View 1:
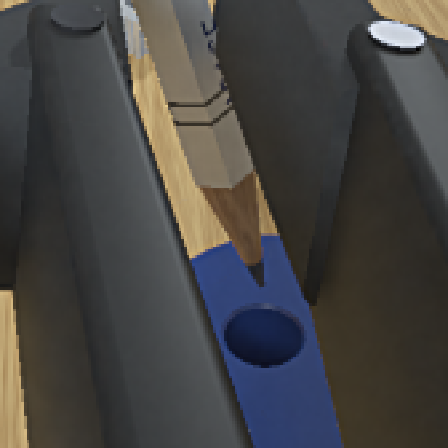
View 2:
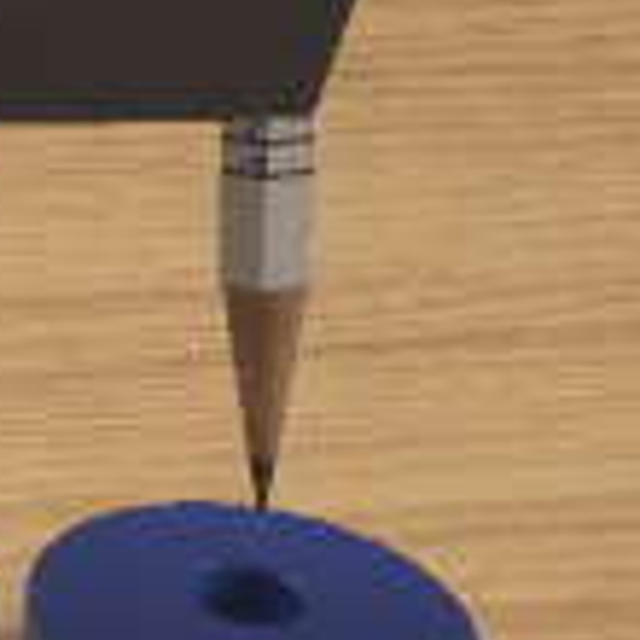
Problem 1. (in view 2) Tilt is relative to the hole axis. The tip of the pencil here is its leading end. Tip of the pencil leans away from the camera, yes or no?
No
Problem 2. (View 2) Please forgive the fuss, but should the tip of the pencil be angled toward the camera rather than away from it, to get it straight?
No
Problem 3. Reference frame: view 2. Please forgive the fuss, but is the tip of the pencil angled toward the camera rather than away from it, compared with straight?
Yes
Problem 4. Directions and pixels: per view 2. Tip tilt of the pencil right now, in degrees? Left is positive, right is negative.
-9°
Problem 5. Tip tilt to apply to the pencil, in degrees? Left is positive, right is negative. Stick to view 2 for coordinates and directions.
+9°
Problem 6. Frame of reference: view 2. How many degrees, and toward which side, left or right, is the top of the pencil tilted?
9 degrees, left
